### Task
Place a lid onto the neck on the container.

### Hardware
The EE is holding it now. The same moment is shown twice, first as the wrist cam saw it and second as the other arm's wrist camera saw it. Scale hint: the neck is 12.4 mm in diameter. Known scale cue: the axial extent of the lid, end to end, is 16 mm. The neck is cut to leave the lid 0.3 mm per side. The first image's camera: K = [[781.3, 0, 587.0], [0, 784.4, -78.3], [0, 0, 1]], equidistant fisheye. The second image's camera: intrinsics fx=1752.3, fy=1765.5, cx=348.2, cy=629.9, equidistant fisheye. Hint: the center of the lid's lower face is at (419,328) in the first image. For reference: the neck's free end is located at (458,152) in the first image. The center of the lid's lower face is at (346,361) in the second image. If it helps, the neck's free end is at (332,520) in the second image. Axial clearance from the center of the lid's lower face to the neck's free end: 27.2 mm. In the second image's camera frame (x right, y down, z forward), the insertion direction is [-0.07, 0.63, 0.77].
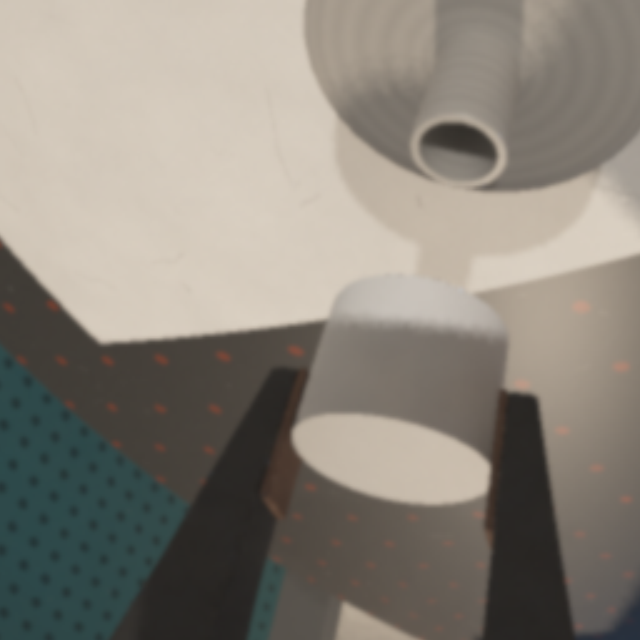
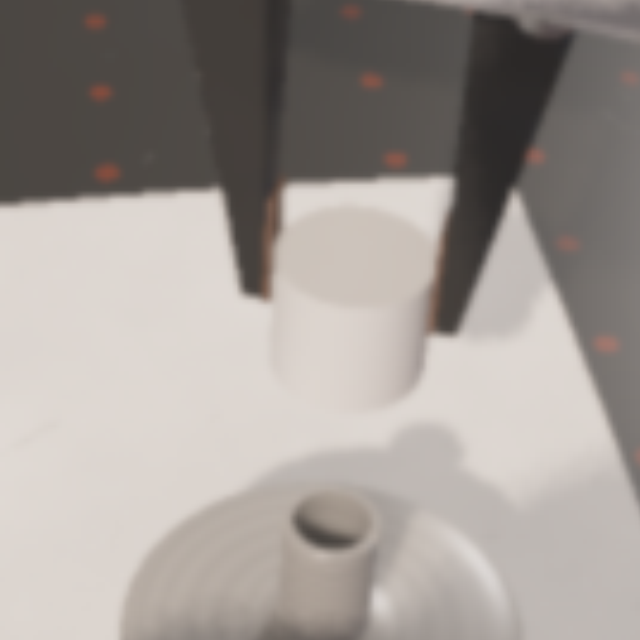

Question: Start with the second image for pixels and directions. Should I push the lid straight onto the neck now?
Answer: Yes. It's lined up and straight, so slide it straight on.
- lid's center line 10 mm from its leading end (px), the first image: (402,412)
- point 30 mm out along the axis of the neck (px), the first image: (413,349)
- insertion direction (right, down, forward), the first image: [0.02, -0.41, 0.91]
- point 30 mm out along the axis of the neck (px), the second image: (347,341)
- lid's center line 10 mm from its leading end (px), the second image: (352,294)
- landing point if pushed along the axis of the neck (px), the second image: (332,521)
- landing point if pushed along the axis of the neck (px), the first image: (459,153)

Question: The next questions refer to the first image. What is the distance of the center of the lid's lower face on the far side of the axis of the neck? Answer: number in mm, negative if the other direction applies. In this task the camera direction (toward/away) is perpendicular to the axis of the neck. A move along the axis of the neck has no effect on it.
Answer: 0

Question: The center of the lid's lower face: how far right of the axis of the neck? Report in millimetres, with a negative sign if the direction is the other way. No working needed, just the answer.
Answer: 0

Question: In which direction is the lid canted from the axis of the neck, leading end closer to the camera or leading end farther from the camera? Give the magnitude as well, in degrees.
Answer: 0 degrees
